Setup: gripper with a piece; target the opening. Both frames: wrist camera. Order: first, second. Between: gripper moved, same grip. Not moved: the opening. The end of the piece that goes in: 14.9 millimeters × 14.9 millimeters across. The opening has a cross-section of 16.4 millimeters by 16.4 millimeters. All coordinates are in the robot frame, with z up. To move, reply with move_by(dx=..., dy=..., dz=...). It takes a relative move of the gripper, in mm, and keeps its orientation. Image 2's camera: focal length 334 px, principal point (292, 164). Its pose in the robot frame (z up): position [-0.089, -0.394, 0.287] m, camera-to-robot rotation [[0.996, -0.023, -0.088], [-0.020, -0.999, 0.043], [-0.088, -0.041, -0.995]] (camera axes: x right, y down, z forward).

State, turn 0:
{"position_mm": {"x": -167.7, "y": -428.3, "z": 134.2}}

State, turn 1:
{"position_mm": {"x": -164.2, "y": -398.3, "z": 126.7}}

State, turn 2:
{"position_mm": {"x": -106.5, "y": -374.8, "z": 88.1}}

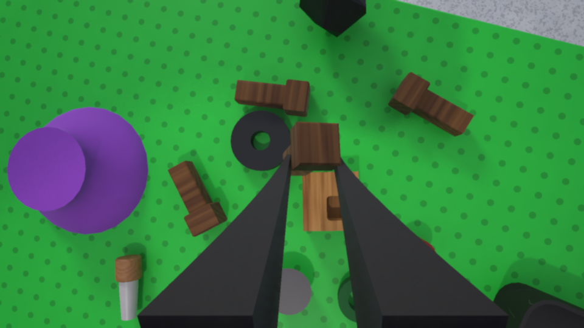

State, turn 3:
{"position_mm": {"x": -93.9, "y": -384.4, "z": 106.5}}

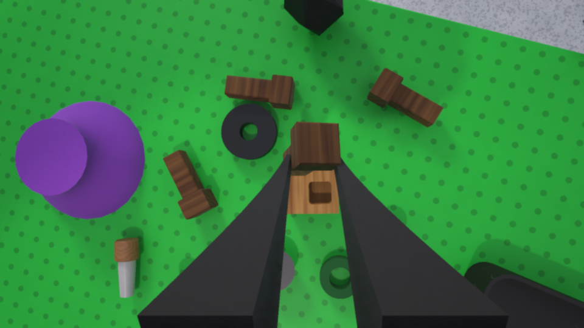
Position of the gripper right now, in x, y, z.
{"x": -93.9, "y": -384.4, "z": 106.5}
